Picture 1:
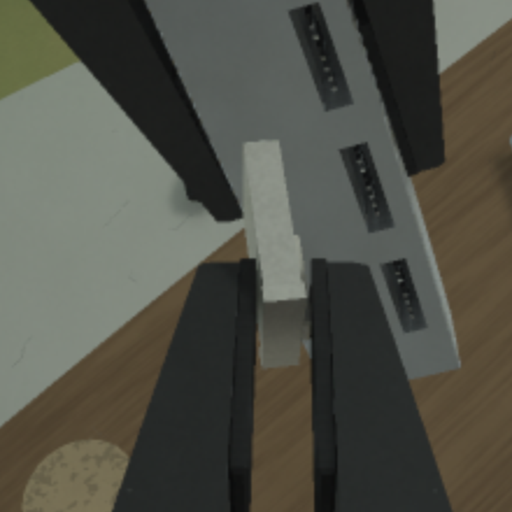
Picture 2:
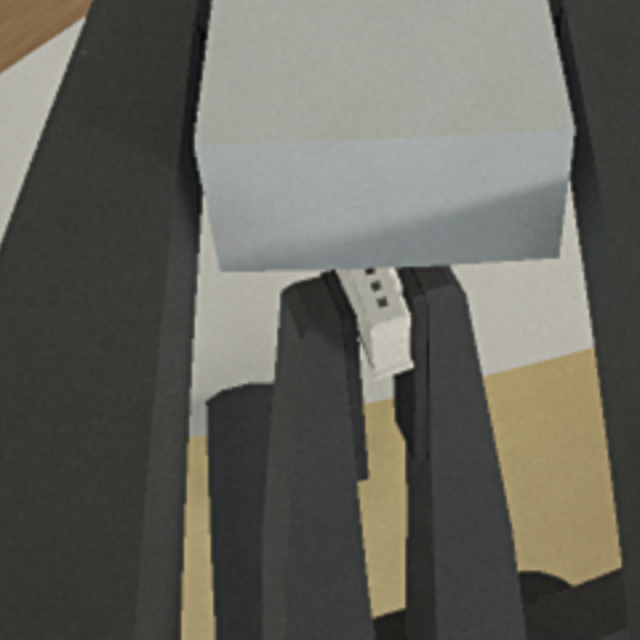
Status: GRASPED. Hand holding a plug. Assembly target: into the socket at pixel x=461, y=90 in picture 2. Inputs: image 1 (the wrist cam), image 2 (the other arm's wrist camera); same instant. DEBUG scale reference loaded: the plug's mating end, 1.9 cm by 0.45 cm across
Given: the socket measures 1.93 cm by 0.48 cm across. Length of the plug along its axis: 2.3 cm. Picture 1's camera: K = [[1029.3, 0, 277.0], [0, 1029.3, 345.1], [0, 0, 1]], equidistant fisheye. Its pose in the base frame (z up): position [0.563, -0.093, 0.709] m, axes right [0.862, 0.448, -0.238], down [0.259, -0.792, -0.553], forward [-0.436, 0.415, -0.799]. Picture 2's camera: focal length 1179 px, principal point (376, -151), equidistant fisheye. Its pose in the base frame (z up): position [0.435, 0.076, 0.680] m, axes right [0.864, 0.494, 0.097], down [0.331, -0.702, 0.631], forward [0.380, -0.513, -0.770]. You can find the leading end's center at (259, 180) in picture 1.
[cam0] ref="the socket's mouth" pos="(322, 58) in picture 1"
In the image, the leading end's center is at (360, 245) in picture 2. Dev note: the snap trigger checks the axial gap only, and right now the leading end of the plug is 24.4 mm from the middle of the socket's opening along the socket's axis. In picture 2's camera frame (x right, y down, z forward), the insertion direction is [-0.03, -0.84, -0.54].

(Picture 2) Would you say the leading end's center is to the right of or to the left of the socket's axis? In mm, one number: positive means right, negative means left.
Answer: -10.7
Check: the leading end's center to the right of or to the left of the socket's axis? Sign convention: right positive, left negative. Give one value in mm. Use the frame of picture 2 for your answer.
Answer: -10.7
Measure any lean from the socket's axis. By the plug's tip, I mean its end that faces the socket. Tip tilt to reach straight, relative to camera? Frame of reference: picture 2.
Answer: 20° away from the camera.
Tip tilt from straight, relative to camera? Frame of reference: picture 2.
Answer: 20° toward the camera.
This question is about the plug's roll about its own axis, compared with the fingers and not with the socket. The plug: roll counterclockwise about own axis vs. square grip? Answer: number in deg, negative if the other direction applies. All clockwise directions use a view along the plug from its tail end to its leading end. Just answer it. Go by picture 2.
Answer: -2
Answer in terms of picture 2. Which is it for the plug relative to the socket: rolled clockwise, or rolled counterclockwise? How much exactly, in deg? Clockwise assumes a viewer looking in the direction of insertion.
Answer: Clockwise, 18°
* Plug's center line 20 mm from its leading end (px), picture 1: (279, 312)
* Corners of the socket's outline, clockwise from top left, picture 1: (287, 10), (318, 1), (354, 103), (324, 111)
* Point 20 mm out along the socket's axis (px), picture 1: (331, 135)
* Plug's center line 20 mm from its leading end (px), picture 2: (365, 295)
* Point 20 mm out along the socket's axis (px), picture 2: (458, 222)
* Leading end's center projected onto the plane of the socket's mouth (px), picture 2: (350, 88)
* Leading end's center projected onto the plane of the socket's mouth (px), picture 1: (257, 82)
